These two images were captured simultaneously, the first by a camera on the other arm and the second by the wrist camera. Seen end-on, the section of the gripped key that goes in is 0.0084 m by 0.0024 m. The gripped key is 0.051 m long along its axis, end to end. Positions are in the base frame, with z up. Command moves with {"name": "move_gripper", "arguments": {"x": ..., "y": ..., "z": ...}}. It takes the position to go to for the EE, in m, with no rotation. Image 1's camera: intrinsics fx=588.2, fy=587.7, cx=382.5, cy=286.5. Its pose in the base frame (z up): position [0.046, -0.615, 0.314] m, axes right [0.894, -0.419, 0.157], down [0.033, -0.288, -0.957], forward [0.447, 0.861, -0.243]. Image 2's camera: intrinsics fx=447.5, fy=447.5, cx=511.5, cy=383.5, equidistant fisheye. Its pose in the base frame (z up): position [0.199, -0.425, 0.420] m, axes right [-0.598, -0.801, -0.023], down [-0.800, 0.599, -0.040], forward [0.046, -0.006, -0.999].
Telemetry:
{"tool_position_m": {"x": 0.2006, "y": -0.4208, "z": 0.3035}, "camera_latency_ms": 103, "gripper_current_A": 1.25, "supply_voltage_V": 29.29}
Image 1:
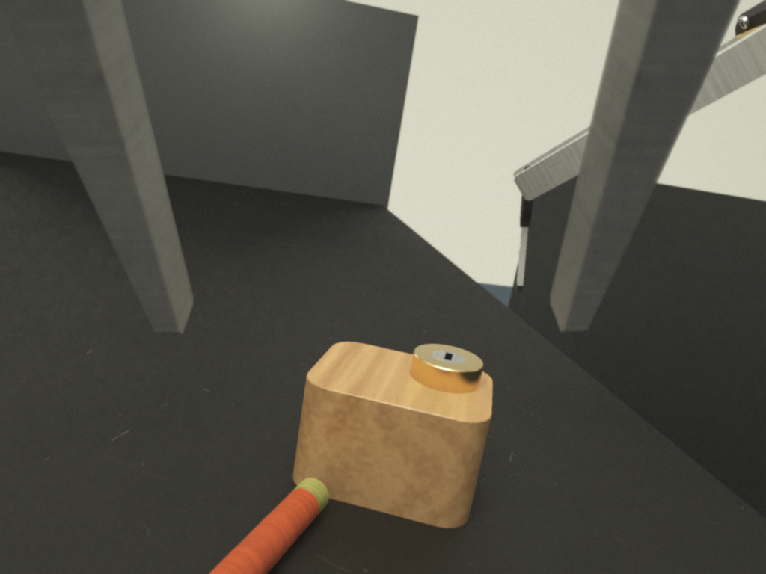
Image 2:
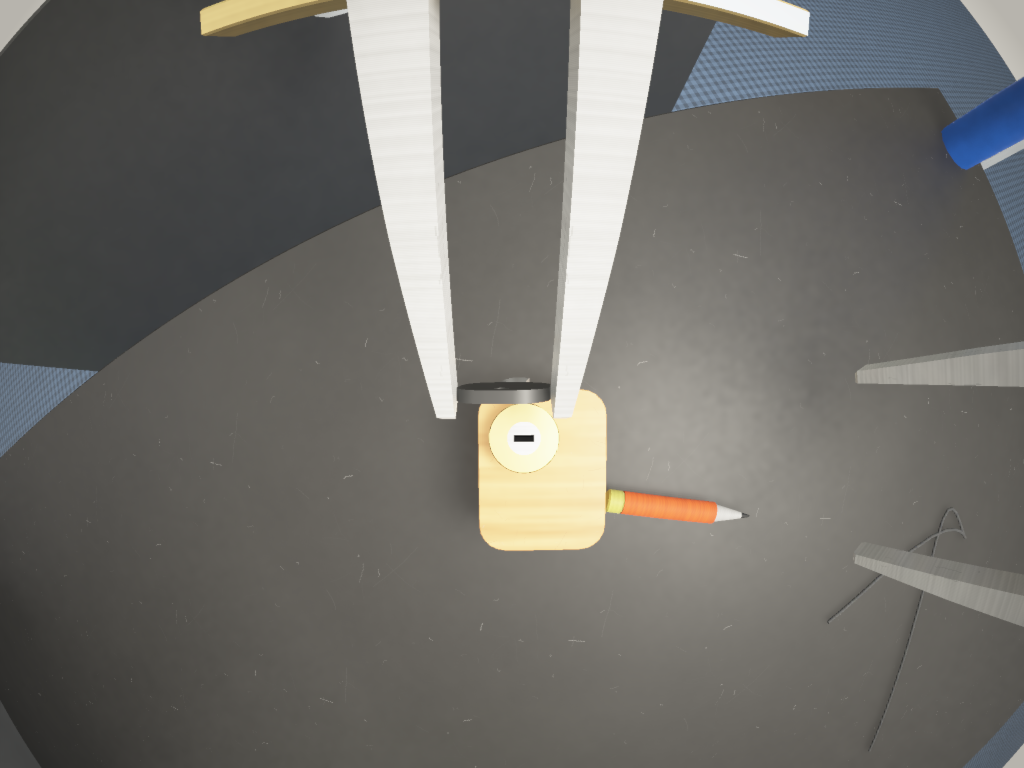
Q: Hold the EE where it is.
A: {"name": "move_gripper", "arguments": {"x": 0.2006, "y": -0.4208, "z": 0.3035}}

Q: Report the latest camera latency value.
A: 103 ms
